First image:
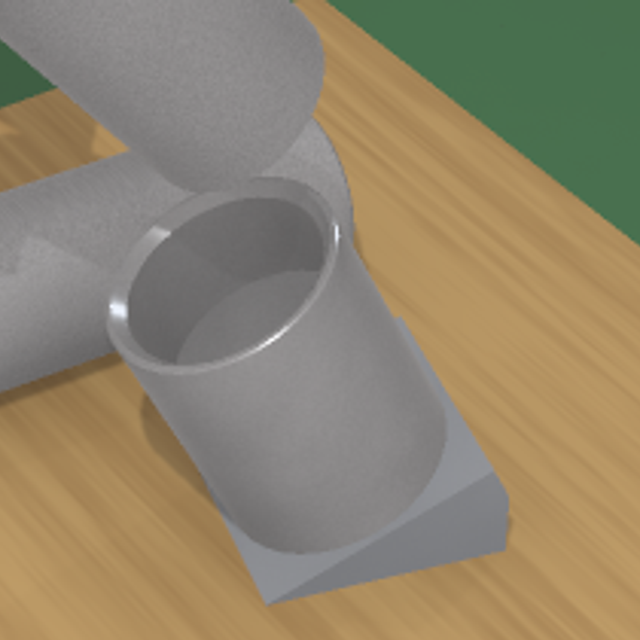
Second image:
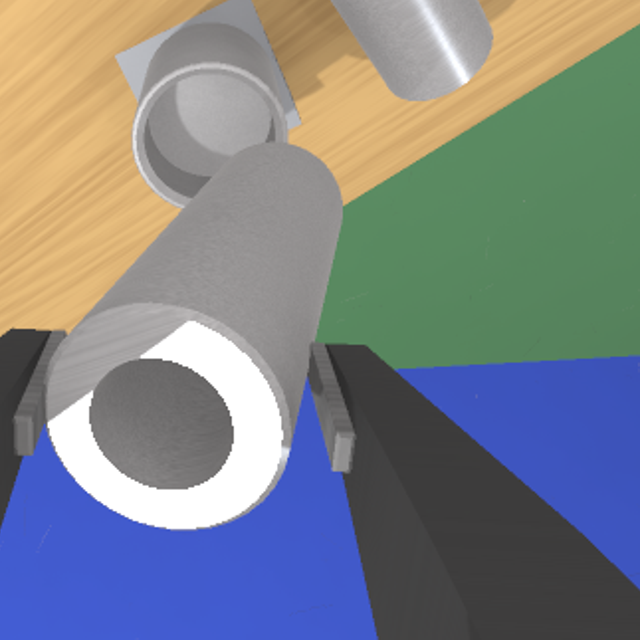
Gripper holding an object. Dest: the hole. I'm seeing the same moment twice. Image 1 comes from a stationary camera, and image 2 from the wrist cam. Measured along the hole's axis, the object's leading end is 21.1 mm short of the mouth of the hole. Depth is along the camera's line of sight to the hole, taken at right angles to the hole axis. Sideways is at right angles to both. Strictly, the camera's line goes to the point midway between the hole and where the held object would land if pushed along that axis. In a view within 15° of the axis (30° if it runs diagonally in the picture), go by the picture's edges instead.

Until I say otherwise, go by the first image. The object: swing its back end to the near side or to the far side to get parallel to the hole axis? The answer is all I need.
far side
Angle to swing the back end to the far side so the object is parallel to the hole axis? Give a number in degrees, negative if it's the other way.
7
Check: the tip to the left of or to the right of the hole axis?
right
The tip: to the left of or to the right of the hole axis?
right
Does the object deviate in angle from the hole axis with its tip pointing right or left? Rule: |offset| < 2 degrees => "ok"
right
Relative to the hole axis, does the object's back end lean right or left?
left
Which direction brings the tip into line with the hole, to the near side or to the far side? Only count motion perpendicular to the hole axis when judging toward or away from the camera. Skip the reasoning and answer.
near side
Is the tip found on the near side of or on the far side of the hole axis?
far side
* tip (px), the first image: (233, 96)
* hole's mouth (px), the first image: (219, 271)
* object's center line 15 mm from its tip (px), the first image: (183, 50)
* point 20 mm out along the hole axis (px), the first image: (168, 190)
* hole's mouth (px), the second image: (209, 142)
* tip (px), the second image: (273, 209)
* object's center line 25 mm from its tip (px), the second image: (258, 238)
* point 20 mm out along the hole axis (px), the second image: (209, 168)
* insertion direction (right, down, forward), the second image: [0.05, -0.50, 0.86]
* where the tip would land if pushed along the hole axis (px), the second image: (268, 179)
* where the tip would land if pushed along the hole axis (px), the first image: (284, 184)
